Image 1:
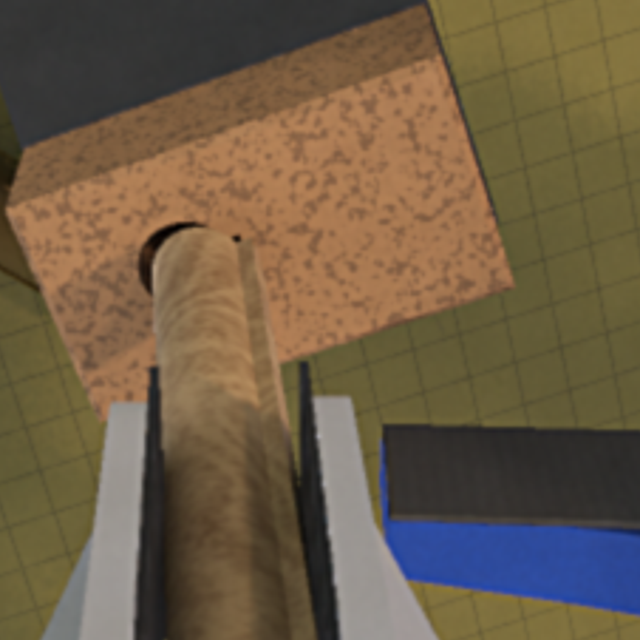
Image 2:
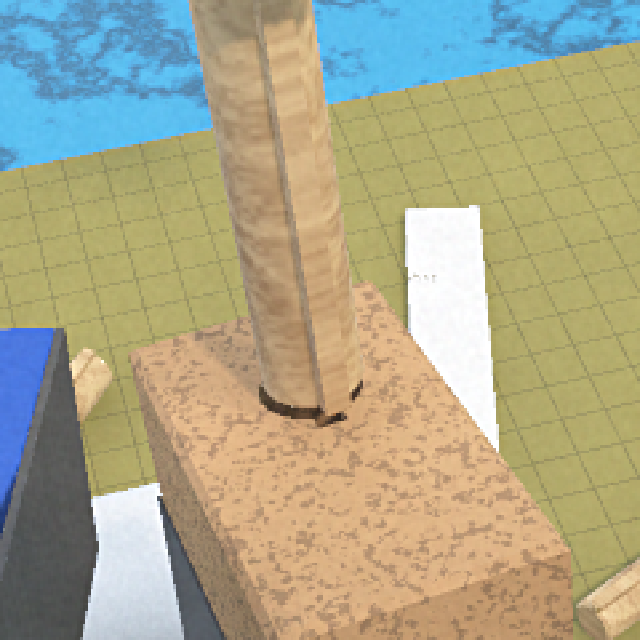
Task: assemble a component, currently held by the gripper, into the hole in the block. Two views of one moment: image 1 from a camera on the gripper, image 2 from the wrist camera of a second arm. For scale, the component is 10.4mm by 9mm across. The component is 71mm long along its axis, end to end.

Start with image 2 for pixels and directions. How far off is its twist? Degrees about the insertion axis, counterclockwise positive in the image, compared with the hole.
+3
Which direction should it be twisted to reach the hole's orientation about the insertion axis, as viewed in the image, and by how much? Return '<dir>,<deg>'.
clockwise,3
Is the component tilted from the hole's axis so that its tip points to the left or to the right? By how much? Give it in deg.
Right, 1 deg
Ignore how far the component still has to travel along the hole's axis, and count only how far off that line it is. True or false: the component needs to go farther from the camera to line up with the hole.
True
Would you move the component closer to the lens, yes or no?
No
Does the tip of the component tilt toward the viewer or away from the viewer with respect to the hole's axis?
Away
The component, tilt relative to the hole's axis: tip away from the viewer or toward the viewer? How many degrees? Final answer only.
Away, 4 deg
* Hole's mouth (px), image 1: (185, 266)
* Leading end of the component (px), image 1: (199, 268)
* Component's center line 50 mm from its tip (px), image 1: (224, 540)
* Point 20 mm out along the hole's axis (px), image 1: (177, 355)
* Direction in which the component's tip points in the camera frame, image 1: [0.00, -0.46, 0.89]
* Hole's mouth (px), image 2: (310, 386)
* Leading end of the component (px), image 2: (313, 379)
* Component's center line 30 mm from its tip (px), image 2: (262, 75)
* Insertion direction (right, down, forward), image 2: [0.12, 0.76, 0.64]
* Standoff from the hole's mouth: 1.8 mm
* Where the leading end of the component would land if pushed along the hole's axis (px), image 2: (316, 395)
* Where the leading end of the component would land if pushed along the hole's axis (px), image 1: (199, 261)
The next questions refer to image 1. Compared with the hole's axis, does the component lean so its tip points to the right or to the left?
Left
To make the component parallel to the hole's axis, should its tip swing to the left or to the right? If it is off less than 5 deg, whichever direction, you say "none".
none
